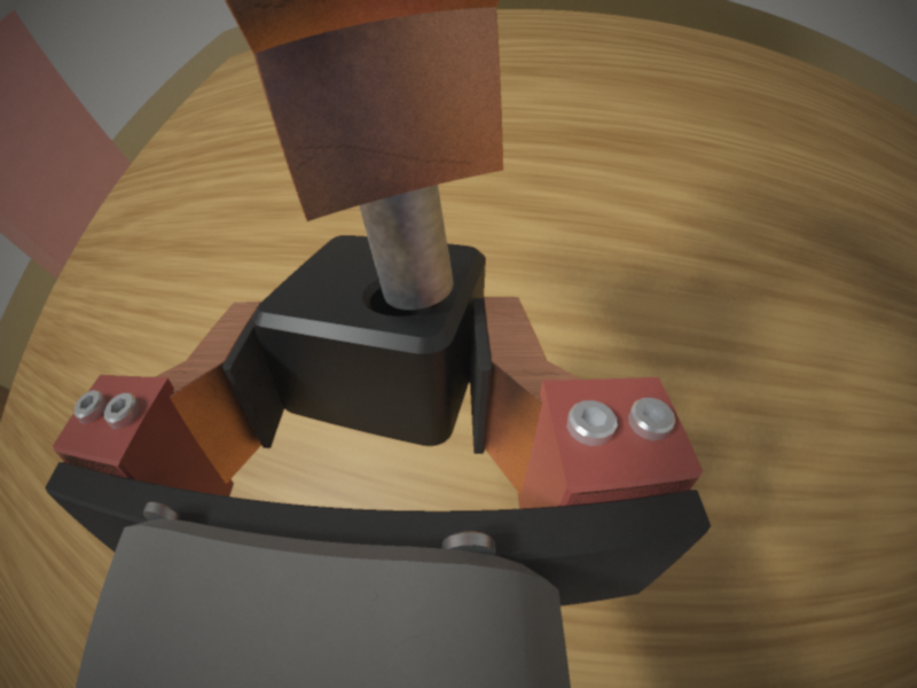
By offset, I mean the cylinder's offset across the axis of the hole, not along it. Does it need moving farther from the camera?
Yes.
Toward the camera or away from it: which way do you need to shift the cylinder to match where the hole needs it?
Away
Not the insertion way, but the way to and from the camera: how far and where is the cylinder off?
2.2 mm too close to the camera
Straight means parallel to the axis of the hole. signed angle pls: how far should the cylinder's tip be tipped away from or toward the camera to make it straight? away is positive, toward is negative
-4°
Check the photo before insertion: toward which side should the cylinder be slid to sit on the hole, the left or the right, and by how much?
The left, 2.4 mm
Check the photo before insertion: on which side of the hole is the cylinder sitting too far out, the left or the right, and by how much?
The right, 2.4 mm
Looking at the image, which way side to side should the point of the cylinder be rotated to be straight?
Left
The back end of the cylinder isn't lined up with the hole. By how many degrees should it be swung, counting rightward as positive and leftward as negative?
+8°
